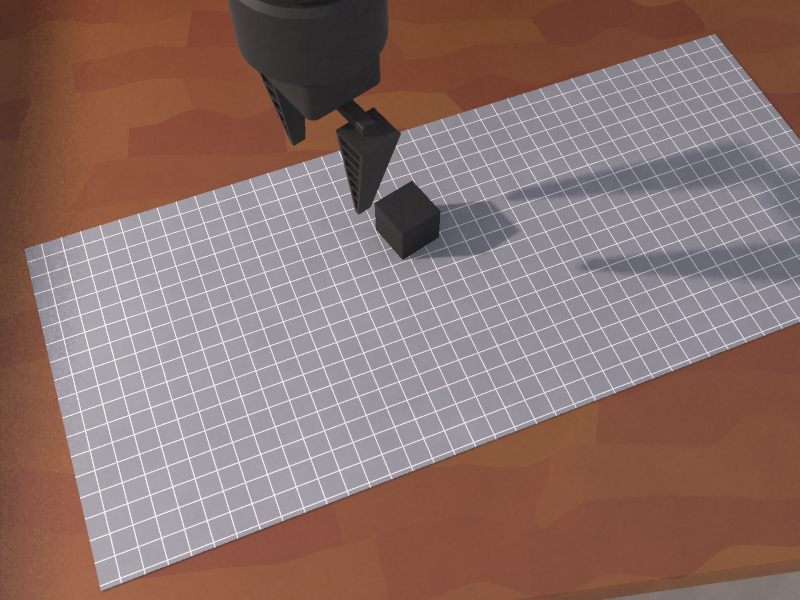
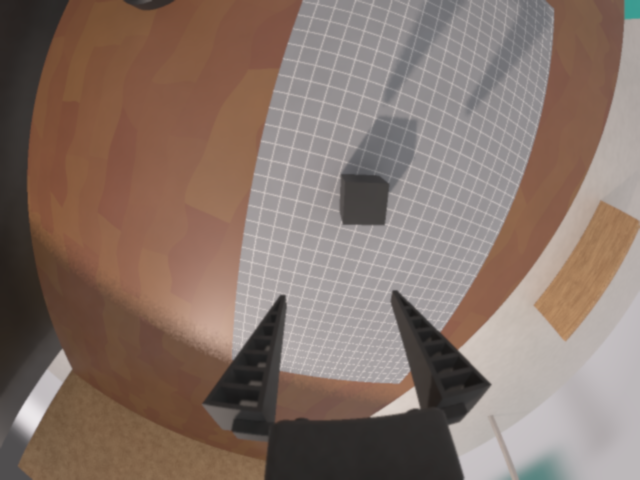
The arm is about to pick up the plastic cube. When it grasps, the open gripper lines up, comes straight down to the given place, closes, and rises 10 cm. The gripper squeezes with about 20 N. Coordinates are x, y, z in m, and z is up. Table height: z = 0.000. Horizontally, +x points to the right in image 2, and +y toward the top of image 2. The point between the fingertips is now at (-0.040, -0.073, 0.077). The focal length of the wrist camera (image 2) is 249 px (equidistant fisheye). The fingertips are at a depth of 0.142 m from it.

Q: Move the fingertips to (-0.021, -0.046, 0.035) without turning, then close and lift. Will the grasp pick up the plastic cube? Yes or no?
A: No

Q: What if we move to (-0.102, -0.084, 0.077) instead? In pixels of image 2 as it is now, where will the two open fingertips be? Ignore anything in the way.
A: (196, 308) and (287, 311)

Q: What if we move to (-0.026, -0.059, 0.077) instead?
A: (309, 280) and (416, 275)

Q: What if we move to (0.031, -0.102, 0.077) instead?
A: (396, 329) and (473, 318)

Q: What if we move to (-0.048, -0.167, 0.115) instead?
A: (282, 424) and (366, 422)

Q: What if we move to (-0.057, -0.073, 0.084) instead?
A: (254, 307) and (364, 305)

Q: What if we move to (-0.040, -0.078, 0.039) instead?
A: (292, 272) and (377, 269)

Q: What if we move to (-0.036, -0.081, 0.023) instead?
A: (299, 264) and (378, 261)

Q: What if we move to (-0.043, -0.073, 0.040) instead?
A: (287, 267) and (374, 265)
